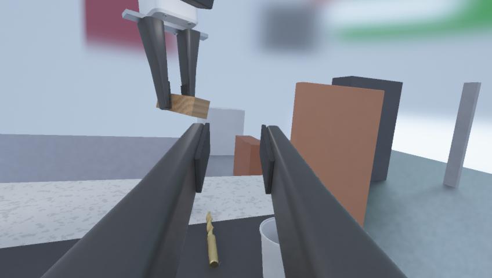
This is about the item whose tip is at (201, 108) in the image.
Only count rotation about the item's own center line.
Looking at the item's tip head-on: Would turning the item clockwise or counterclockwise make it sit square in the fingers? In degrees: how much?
Counterclockwise, 9°
